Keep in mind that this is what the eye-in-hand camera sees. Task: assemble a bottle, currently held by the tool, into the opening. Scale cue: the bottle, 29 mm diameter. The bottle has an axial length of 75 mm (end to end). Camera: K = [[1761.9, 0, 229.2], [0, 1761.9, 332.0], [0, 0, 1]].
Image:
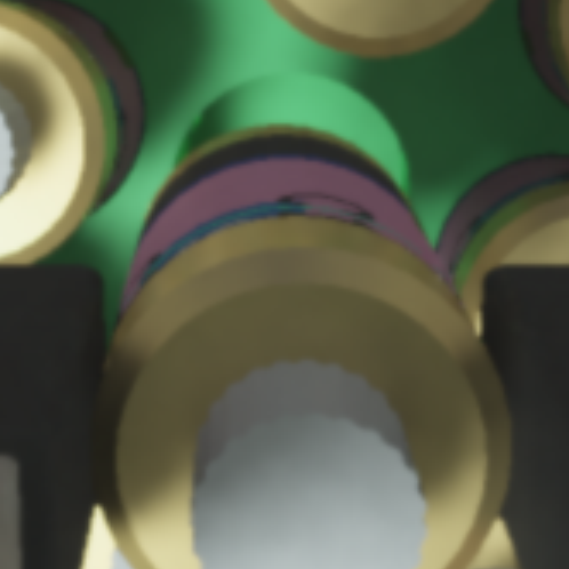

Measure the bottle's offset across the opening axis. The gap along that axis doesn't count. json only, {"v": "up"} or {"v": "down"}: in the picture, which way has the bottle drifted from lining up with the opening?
{"v": "down"}

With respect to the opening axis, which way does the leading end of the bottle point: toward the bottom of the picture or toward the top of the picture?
Up

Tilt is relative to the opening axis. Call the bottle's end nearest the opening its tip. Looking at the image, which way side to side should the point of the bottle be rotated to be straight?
Right

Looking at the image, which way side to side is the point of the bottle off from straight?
Left

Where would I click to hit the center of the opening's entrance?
(289, 193)

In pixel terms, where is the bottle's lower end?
(278, 262)

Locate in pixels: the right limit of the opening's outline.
(409, 194)

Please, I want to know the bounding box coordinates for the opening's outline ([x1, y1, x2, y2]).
[171, 73, 408, 310]

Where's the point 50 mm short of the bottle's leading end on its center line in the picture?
(294, 406)

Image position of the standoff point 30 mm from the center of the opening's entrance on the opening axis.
(282, 225)

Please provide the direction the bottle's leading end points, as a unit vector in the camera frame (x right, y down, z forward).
[0.00, -0.25, 0.97]

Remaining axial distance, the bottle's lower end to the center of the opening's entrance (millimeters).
Unclear when looking along the axis: about 40 to 64 mm. A look from the side would settle it.

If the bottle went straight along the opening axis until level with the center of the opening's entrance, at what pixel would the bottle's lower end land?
(289, 207)
